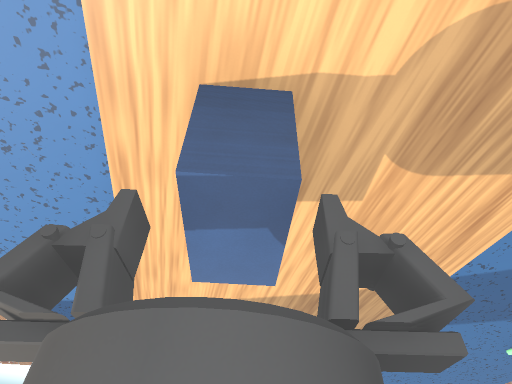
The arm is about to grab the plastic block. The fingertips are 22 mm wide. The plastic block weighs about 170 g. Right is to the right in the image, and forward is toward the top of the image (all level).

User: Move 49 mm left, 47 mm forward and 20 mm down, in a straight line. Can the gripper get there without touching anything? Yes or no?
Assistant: No
